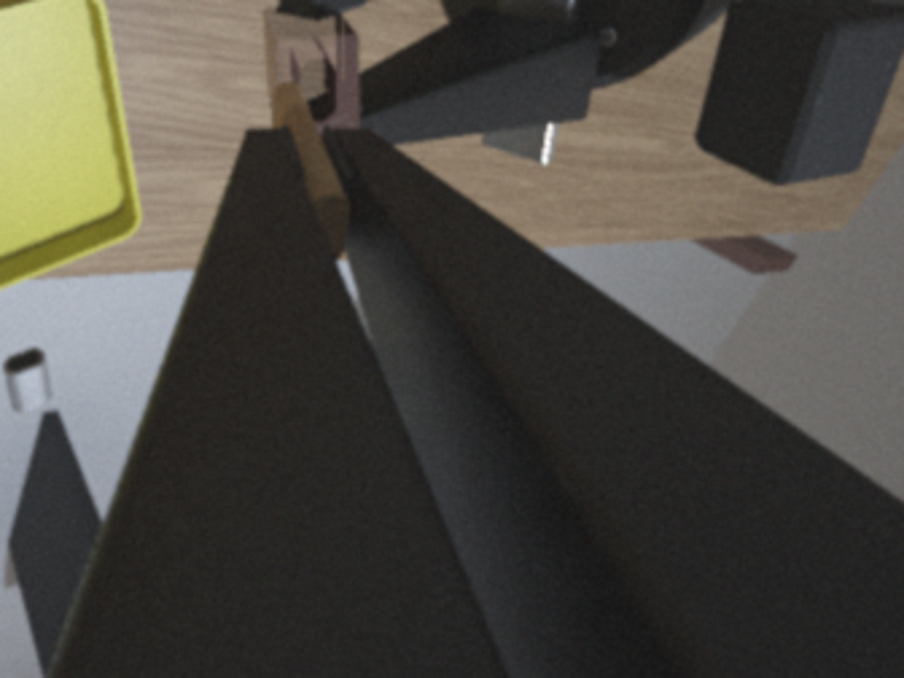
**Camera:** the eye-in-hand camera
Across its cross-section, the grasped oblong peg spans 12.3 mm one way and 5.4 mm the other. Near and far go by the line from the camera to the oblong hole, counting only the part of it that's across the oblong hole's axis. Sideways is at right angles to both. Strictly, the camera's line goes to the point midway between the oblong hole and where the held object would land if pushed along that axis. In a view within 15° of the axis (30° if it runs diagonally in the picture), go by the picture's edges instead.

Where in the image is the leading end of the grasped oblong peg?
(286, 110)
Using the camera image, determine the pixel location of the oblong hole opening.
(318, 90)
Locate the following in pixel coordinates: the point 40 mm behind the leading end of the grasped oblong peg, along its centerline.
(327, 231)
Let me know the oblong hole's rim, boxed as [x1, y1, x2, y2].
[300, 58, 336, 122]
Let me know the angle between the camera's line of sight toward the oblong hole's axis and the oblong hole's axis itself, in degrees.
26°
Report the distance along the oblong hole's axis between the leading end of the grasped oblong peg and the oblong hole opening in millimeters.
4.9 mm
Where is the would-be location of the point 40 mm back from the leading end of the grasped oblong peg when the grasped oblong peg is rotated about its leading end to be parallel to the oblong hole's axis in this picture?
(326, 231)
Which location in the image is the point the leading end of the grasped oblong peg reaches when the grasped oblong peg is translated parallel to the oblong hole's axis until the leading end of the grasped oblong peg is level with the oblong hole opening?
(282, 99)
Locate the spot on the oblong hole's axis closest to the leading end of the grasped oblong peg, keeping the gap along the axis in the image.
(323, 101)
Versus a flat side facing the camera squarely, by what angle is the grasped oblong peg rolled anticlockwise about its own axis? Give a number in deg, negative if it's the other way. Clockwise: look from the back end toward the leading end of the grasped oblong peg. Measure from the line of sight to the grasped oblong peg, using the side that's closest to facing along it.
-21
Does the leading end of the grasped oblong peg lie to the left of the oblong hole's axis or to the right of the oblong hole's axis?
left
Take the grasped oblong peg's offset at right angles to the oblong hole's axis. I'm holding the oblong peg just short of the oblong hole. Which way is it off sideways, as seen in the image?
Left.
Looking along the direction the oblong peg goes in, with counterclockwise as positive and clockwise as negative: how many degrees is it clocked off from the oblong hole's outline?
-6°
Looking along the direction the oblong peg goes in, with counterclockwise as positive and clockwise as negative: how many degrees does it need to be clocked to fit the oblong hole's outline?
6°
